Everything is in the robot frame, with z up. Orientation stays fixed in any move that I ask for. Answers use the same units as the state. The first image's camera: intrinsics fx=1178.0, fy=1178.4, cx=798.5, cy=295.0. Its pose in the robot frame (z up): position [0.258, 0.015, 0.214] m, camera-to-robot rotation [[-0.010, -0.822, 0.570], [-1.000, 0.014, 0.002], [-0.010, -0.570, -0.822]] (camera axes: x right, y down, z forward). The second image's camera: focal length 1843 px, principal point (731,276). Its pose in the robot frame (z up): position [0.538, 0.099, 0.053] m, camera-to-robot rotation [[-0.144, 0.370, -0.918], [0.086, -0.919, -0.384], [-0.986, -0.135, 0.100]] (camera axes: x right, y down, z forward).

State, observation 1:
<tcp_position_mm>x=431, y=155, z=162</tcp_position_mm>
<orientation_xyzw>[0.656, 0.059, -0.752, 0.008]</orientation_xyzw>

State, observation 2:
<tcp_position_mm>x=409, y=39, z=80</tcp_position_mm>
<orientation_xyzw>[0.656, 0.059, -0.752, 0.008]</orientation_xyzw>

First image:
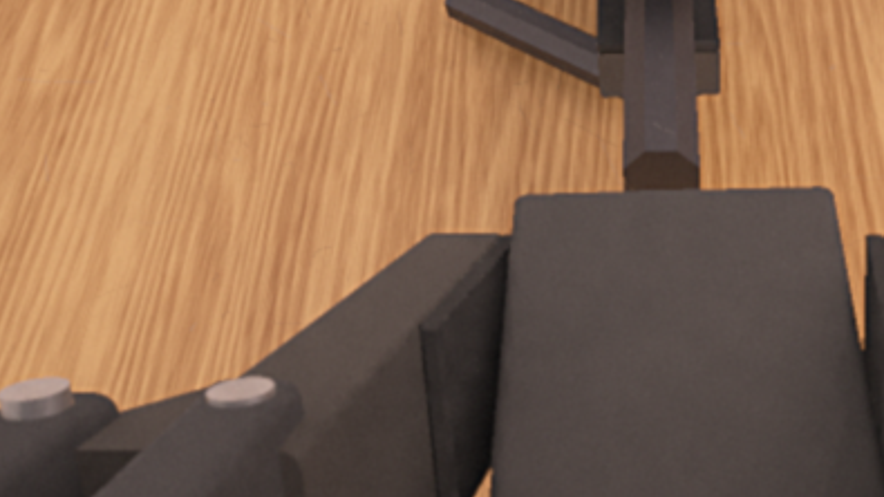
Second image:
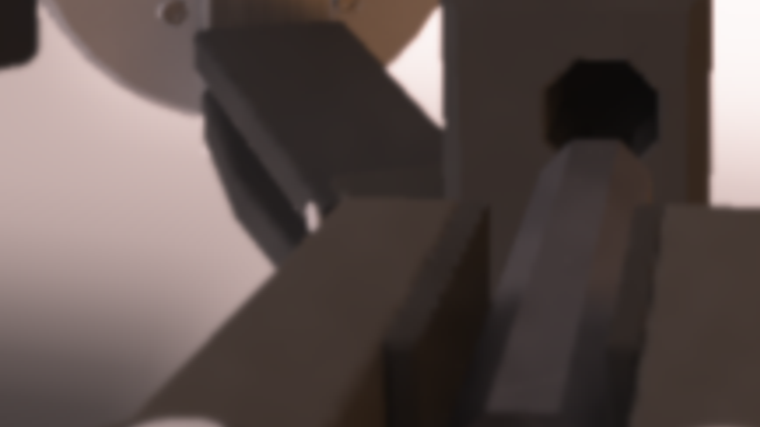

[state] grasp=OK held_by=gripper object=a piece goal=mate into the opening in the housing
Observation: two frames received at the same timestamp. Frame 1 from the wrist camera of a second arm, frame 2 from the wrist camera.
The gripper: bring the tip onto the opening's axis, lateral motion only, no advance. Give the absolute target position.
x=409, y=42, z=81
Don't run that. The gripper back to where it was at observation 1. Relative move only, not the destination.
x=22, y=116, z=82
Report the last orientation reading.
[0.656, 0.059, -0.752, 0.008]
